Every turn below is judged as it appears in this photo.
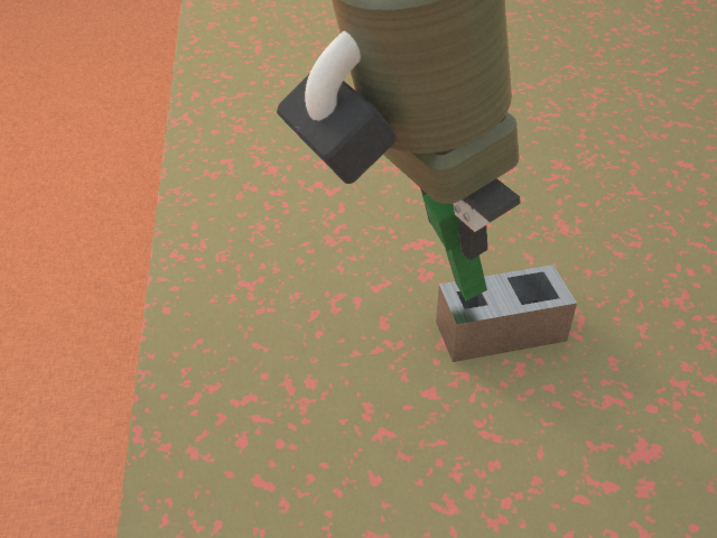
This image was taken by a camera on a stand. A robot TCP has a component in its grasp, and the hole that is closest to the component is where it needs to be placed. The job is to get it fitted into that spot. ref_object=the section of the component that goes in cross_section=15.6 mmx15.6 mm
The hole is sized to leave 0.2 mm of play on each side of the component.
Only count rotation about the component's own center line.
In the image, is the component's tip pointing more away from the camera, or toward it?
away
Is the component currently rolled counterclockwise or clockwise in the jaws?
clockwise
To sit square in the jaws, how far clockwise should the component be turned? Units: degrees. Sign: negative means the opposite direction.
-12
